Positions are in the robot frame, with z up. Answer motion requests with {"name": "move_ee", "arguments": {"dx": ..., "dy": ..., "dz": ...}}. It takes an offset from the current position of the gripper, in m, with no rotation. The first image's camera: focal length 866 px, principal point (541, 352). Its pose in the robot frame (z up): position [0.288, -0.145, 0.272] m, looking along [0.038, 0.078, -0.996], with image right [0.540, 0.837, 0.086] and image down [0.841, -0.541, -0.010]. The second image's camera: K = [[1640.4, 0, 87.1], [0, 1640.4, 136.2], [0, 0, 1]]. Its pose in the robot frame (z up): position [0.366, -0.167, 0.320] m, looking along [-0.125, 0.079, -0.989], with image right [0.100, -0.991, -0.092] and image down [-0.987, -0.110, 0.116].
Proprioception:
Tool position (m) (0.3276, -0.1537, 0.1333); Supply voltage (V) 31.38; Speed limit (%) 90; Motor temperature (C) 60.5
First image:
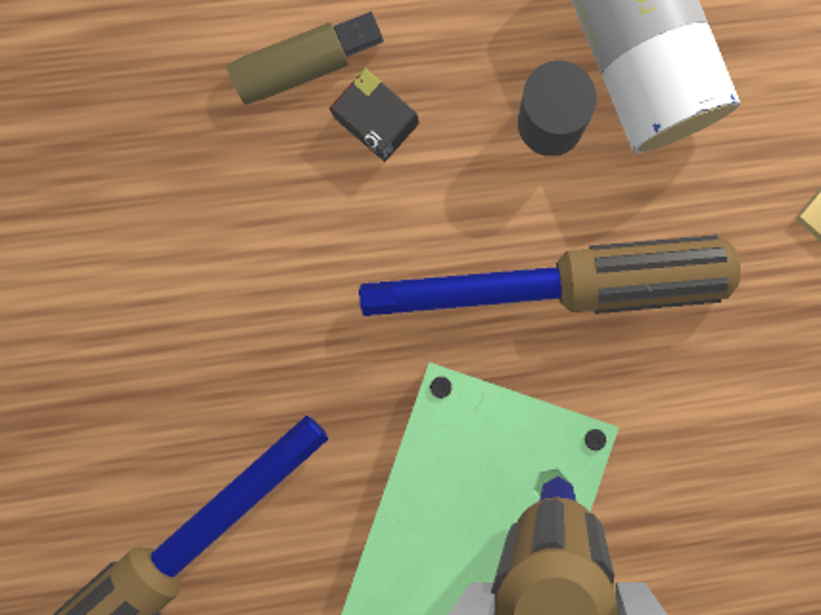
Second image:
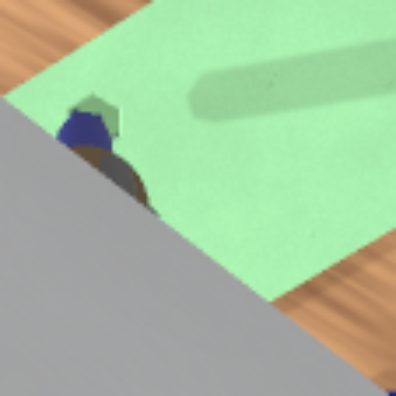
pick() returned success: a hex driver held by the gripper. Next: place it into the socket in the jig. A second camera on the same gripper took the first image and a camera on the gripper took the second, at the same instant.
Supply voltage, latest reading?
31.38 V
